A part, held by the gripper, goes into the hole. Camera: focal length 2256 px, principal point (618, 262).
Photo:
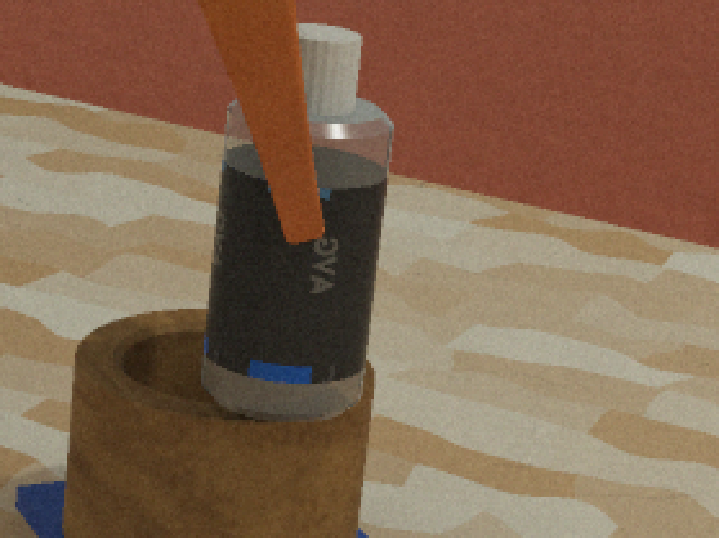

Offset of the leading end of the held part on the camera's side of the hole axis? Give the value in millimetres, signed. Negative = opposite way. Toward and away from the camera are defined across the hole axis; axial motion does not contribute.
16.8

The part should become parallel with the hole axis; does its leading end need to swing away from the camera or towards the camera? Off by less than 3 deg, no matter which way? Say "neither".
neither

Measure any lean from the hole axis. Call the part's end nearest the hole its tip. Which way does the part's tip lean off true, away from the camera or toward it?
Toward

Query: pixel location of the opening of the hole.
(227, 361)

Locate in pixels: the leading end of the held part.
(280, 396)

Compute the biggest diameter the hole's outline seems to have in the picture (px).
210 px

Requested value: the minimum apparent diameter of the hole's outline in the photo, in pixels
77 px

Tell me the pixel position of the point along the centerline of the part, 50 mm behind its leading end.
(312, 109)

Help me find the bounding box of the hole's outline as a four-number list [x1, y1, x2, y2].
[121, 323, 331, 402]

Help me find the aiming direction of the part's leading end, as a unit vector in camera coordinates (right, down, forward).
[-0.15, 0.95, 0.28]

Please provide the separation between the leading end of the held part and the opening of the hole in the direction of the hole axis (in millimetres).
1.2 mm

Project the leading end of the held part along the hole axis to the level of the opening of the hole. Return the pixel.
(279, 403)

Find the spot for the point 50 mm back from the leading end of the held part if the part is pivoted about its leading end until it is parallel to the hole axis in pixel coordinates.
(310, 111)
